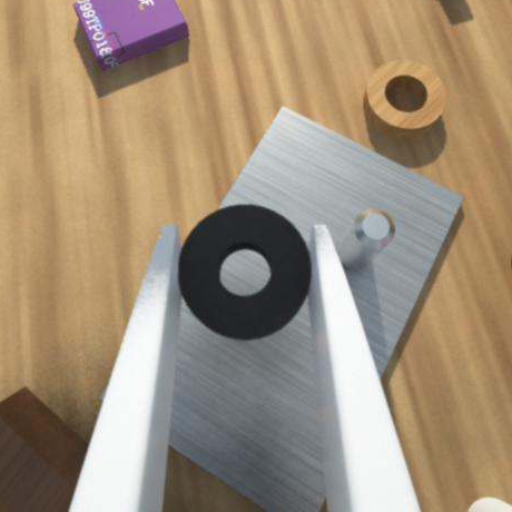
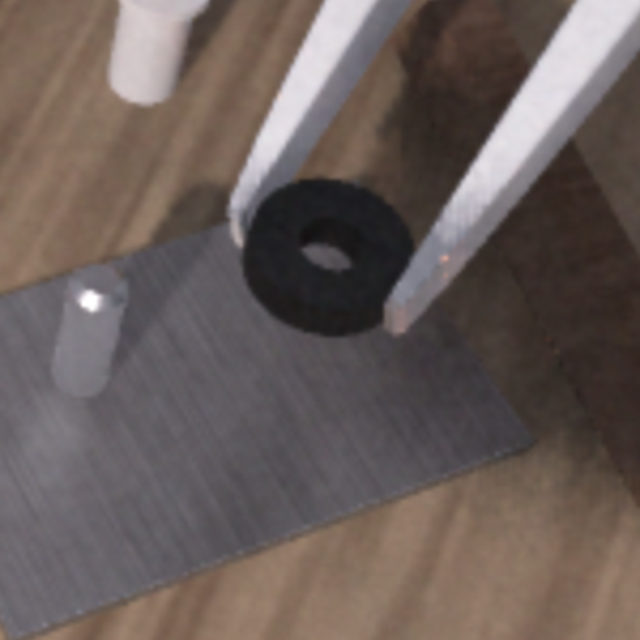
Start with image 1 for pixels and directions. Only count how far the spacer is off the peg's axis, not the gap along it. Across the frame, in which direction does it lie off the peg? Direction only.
left
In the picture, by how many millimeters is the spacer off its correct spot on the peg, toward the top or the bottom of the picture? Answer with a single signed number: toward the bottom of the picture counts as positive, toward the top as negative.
+13 mm
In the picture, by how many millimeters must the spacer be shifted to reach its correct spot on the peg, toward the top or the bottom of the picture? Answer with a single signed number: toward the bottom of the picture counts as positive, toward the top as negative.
-13 mm
